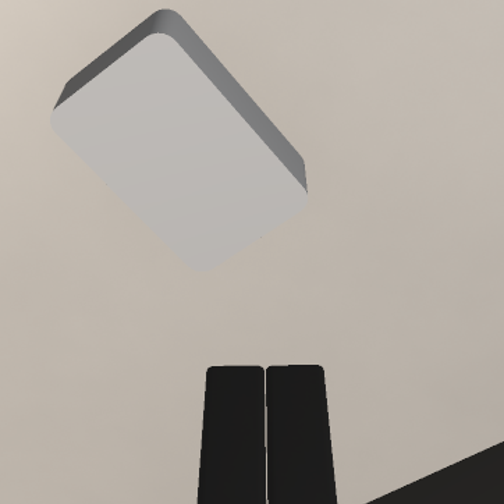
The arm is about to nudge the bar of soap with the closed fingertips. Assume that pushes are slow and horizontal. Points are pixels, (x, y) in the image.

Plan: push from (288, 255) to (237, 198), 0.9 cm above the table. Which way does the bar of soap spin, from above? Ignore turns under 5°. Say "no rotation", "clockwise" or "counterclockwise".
no rotation
